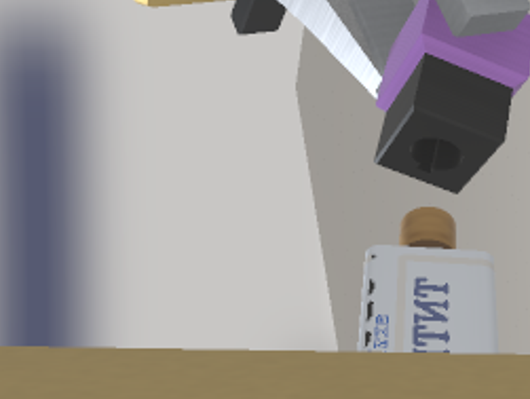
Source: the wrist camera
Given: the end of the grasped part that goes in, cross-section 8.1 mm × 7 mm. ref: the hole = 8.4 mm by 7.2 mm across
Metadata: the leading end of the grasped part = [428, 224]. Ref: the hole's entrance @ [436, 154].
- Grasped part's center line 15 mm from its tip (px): [426, 324]
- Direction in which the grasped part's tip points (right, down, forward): [0.01, -0.68, 0.74]
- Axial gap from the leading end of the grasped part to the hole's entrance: 12.6 mm
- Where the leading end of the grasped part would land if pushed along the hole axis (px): [444, 144]
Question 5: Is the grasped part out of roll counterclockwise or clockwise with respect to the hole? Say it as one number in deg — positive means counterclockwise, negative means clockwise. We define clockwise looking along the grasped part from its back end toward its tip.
19
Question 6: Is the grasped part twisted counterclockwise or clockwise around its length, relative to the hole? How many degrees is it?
Counterclockwise, 19°
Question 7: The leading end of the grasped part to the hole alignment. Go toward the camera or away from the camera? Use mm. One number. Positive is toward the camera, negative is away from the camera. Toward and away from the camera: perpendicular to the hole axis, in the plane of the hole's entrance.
-2.6
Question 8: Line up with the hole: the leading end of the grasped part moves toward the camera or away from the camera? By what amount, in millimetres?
Away, 2.6 mm
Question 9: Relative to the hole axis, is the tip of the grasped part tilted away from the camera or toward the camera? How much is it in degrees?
Away, 12°
